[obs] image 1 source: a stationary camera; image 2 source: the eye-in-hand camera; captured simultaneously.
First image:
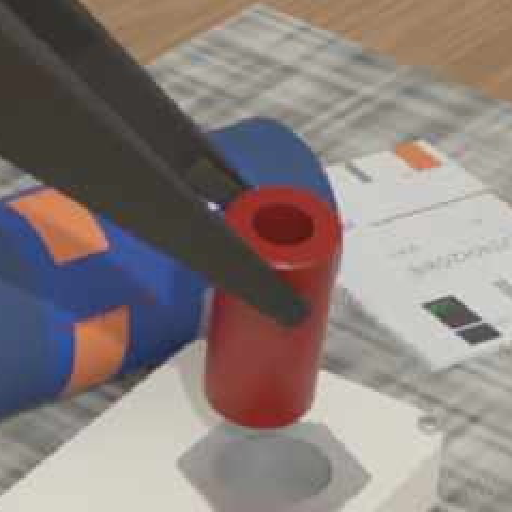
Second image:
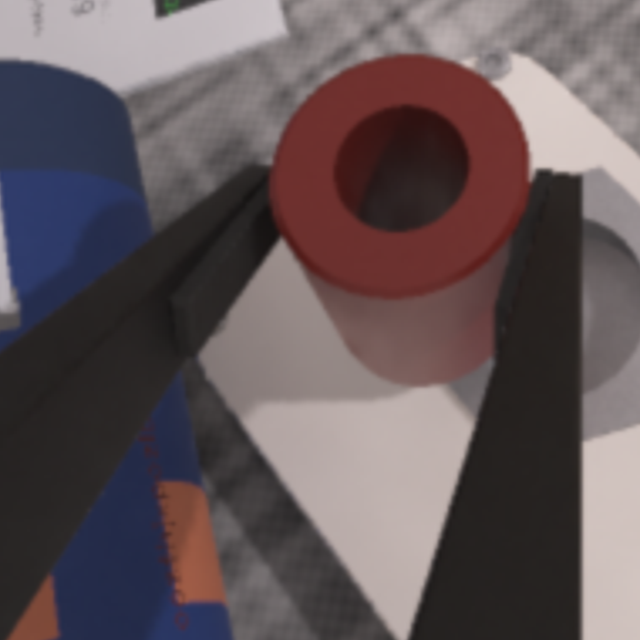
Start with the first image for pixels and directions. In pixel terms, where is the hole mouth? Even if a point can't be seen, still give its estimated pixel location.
(273, 467)

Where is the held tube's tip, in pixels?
(258, 387)

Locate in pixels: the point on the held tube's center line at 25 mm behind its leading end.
(270, 310)

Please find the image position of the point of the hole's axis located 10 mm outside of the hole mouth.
(276, 431)

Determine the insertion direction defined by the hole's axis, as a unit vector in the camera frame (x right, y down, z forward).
[-0.01, 0.84, 0.54]

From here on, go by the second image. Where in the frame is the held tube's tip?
(428, 289)

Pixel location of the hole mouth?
(559, 303)

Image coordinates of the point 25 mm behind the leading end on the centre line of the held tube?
(417, 240)

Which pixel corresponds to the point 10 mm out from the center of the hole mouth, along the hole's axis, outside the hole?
(548, 286)

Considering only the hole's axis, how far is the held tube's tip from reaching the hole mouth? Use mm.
10.3 mm

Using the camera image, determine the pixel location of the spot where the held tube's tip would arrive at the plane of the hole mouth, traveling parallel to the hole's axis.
(446, 306)

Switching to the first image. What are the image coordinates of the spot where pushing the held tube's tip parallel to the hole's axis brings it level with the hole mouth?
(255, 424)

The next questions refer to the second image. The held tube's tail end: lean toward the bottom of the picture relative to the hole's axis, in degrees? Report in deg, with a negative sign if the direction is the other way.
0.6

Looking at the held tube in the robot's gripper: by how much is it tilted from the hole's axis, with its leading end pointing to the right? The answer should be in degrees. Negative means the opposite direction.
-12.1

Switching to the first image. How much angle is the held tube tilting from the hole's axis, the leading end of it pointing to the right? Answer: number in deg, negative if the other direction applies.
-2.8

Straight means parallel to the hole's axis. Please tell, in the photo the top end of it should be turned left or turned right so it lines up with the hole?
left

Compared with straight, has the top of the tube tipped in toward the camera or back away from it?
It has tipped 11.8 degrees in toward the camera.

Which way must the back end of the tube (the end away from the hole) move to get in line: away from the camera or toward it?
Away from the camera
